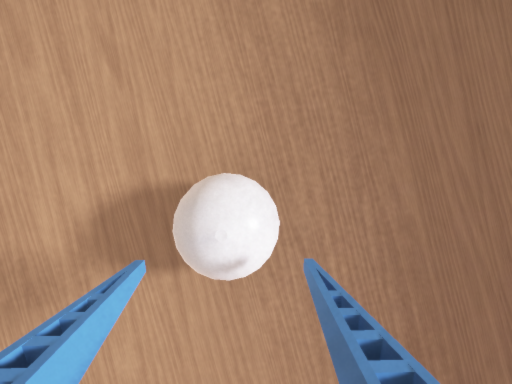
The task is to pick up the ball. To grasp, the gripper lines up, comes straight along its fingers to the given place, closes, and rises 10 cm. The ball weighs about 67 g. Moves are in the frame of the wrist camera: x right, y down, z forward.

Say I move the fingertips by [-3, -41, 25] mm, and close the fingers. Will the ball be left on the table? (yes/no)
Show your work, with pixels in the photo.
Open fingertips: [163, 169] and [288, 169]
Their height above the table: 44 mm
Way in: clear.
Between the pads: nothing. They close 2 mm to the side of it.
Answer: yes

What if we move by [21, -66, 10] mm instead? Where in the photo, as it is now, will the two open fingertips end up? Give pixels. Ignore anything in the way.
[203, 111] and [345, 112]

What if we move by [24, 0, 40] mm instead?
[220, 243] and [330, 242]

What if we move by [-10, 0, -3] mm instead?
[116, 268] and [280, 266]

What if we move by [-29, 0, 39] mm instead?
[127, 244] and [239, 243]
